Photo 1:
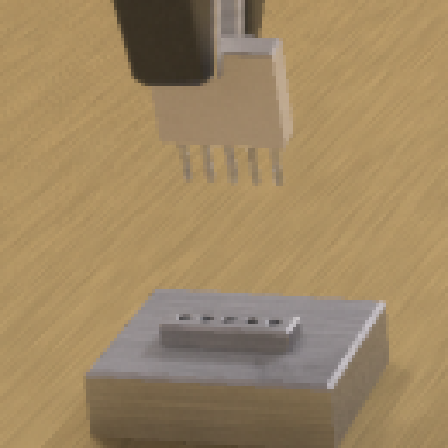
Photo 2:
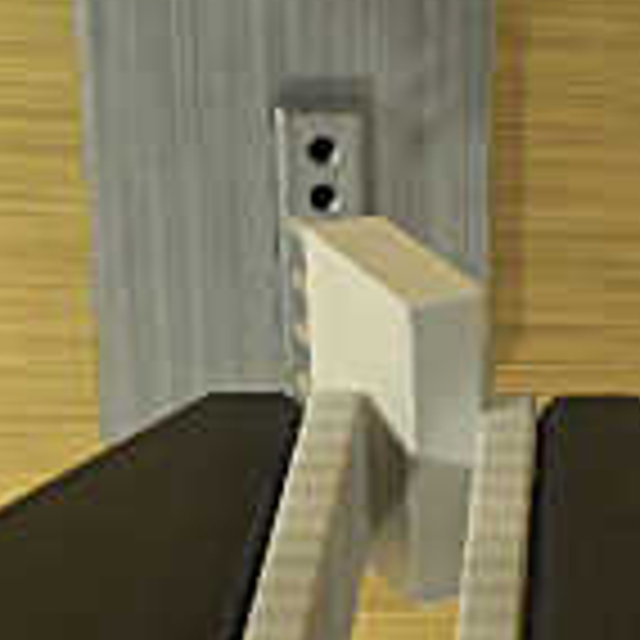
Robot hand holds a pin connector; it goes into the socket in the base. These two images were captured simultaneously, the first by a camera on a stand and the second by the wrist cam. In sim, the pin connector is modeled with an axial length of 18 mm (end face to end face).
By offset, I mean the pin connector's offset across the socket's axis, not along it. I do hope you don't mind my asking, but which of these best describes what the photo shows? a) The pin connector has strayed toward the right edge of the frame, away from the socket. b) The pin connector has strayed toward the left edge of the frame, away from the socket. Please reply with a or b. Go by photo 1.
a

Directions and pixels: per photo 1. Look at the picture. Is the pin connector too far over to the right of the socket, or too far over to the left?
right

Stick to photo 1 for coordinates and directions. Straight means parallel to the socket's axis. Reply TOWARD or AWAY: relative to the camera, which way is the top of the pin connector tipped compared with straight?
TOWARD

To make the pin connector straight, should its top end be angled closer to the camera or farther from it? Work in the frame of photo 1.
It should be angled farther from the camera.

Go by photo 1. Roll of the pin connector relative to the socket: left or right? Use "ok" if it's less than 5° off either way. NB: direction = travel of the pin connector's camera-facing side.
ok

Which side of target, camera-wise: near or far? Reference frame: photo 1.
Far.

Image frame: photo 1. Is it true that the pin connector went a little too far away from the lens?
Yes
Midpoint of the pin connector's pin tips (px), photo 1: (233, 181)
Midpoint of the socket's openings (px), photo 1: (229, 319)
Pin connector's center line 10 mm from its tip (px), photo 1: (222, 104)
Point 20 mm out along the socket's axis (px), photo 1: (213, 149)
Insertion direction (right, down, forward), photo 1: [0.02, 0.93, 0.37]
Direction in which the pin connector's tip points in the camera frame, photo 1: [0.03, 0.82, 0.57]
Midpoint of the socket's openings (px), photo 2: (324, 244)
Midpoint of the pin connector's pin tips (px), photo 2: (304, 329)
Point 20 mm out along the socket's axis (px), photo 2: (378, 379)
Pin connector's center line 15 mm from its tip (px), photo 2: (424, 433)
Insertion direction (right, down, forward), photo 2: [-0.22, -0.43, 0.88]
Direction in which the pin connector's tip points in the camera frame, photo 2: [-0.43, -0.37, 0.82]
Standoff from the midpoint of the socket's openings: 15 mm
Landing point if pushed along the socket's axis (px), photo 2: (271, 231)
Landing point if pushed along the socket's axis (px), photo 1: (244, 309)

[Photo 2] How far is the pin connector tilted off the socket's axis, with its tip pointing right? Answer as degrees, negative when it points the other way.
-13

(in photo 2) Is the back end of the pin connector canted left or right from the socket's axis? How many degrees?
Right, 13°

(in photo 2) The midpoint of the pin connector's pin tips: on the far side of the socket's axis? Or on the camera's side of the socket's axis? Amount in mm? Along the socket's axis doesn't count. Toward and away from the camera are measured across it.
Camera's side, 2 mm

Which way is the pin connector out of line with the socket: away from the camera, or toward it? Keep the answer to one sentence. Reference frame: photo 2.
It is out of line toward the camera.
